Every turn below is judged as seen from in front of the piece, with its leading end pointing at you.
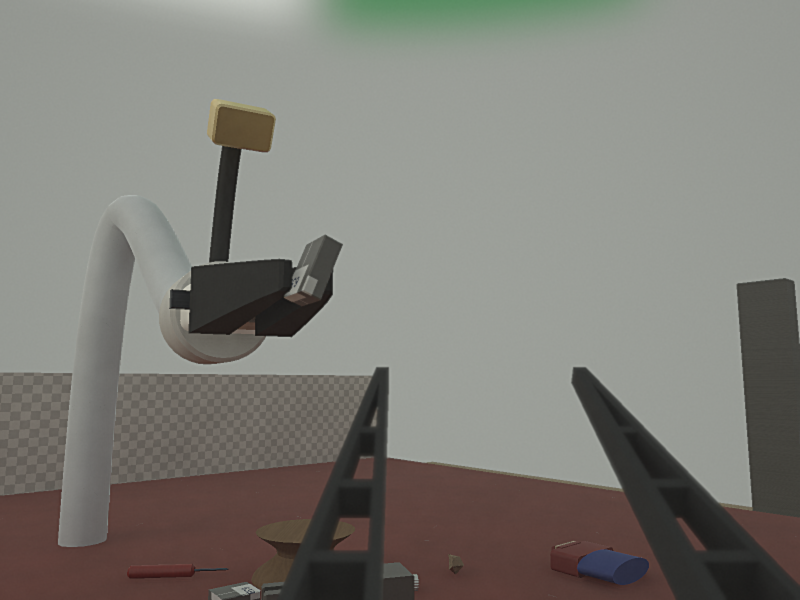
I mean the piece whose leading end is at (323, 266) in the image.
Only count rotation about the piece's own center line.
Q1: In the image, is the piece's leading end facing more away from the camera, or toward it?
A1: toward

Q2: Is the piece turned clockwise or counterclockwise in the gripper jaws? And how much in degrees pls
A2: clockwise, 22°
